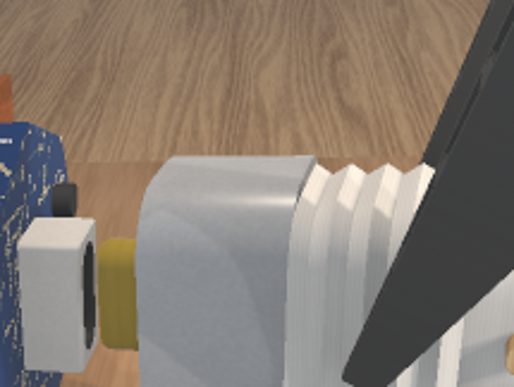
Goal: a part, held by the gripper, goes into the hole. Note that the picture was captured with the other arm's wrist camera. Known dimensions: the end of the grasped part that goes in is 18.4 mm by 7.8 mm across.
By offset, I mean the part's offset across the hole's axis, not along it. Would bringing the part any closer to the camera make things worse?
Yes

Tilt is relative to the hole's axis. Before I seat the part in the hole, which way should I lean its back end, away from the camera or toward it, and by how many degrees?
Away from the camera, by 5 degrees.

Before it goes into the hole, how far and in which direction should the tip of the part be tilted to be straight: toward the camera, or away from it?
5° toward the camera

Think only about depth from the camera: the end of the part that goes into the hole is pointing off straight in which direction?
Away from the camera
